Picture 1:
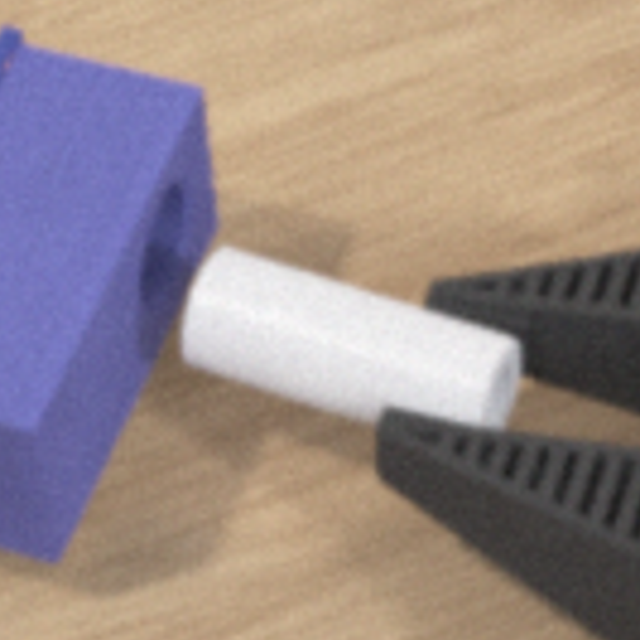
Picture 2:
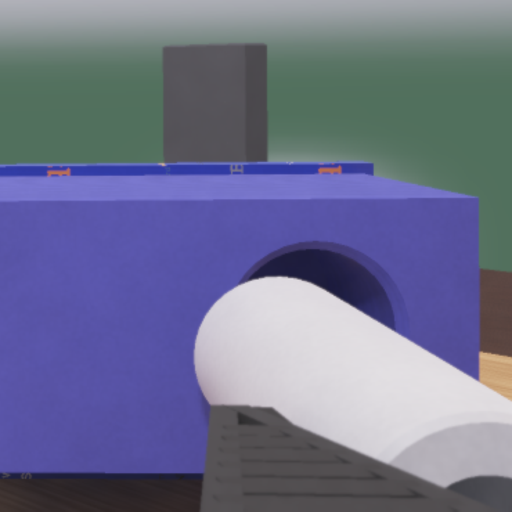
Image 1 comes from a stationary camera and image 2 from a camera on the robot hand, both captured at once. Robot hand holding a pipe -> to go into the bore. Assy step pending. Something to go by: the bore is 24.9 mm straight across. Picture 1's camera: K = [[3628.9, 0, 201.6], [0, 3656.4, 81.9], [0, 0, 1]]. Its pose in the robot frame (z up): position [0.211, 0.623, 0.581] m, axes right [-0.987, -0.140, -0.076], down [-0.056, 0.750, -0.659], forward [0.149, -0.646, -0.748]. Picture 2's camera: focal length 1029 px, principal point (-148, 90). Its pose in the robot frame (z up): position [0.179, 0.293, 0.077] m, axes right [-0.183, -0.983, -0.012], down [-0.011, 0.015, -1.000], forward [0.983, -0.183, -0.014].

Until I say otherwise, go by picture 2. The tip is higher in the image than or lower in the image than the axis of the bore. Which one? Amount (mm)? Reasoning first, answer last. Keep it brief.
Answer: Tip at (278, 358), bore at (316, 332)
Gap along the axis ≈ 12.6 mm
Pushed straight in, it lands at (248, 336)
Its miss has a component of 4.7 px down in the image
Scale that way ≈ 6.54 px/mm
Offset = 4.7 / 6.54 = 0.7 mm
Final answer: Lower, 0.7 mm
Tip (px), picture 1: (209, 306)
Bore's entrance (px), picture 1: (166, 248)
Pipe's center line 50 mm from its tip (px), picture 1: (452, 385)
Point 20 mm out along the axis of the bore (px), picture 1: (263, 272)
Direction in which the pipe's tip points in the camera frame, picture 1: [-0.90, -0.27, 0.33]
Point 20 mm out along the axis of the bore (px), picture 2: (377, 369)
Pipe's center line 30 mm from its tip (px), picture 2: (359, 431)
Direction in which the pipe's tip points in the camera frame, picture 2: [0.11, -0.01, 0.99]
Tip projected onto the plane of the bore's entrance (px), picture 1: (147, 290)
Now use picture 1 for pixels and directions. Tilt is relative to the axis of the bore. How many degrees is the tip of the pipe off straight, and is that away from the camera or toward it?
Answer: 2°, away from the camera
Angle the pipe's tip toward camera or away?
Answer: toward
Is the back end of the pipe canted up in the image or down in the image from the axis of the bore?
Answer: Down
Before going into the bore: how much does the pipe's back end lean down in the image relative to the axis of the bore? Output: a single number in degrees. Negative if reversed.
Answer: 3
